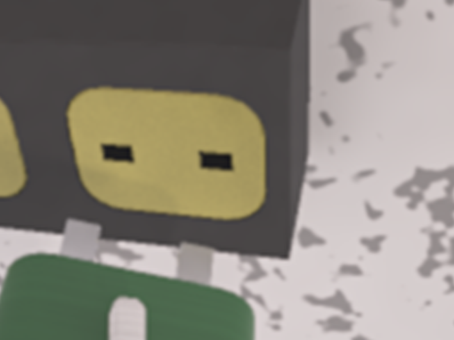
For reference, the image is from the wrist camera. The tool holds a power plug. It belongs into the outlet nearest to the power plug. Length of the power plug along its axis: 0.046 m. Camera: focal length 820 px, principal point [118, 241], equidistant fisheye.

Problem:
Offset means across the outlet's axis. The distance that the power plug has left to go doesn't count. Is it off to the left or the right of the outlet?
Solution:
right

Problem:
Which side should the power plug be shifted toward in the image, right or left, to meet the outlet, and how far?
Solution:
Left, 0.8 mm

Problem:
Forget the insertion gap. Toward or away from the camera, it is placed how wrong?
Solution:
Too much toward the camera

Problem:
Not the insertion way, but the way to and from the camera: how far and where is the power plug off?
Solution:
1.7 mm too close to the camera

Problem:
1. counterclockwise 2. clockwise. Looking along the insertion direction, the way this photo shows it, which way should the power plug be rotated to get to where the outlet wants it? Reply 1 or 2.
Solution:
1

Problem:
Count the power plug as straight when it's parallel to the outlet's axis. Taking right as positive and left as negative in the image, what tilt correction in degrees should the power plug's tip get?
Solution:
7°

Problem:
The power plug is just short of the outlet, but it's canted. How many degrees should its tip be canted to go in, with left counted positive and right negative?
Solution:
-7°

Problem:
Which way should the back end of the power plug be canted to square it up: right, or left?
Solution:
It should be canted left.

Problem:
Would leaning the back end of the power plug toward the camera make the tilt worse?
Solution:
Yes

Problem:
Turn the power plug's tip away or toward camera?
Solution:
toward
